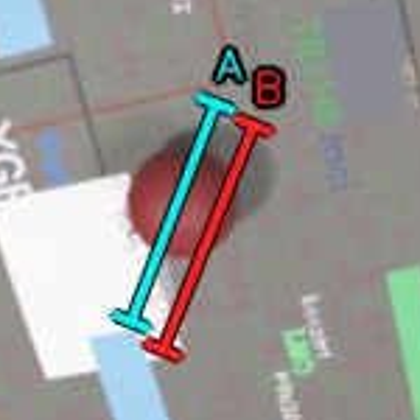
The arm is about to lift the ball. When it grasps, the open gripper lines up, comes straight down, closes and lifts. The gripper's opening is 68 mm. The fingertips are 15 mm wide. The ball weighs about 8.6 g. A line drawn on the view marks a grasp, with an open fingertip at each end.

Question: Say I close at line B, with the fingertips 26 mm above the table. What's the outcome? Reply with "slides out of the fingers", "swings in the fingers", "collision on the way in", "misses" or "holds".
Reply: slides out of the fingers
